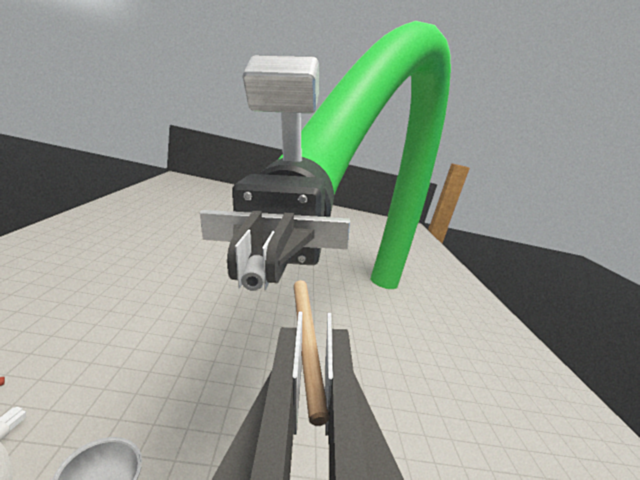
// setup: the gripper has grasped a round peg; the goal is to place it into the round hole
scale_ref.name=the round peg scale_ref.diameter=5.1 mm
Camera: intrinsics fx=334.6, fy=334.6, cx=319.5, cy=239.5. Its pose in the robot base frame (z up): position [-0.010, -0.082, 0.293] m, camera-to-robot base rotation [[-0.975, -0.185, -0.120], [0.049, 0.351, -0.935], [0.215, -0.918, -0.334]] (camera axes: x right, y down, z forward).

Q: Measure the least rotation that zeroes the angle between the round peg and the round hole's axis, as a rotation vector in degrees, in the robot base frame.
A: [4, 0, -7]
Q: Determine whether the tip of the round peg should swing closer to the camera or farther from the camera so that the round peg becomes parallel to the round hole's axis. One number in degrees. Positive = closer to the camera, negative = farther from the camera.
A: -4.3
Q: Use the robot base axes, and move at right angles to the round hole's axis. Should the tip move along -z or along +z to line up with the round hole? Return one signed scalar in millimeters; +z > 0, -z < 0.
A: -16.8
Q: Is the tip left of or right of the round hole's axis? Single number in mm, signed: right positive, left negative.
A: 19.8
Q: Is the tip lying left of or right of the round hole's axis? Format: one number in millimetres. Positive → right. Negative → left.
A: 19.8
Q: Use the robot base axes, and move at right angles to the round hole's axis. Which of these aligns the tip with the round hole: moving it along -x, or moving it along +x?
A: +x
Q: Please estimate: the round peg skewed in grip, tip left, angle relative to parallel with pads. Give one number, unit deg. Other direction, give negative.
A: 8.3
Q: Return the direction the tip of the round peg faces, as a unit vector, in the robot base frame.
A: [0.11, -0.99, 0.11]
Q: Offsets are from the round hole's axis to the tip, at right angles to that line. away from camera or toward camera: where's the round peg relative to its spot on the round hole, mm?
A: toward camera, 16.5 mm
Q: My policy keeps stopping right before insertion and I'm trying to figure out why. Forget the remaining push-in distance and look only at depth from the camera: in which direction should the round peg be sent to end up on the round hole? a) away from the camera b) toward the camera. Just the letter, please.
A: a
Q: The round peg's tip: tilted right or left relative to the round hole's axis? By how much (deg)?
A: left, 6.5°
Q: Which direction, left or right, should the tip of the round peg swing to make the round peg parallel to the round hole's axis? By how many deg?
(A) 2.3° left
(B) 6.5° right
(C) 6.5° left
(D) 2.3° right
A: B
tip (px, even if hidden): (299, 285)
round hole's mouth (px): (252, 281)
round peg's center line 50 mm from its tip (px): (316, 400)
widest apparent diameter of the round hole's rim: 12 px
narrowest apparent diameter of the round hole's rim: 10 px
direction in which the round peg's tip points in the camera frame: [-0.14, -0.47, 0.87]
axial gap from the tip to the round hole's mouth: 24.8 mm
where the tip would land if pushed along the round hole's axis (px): (300, 257)
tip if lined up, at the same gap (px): (243, 313)
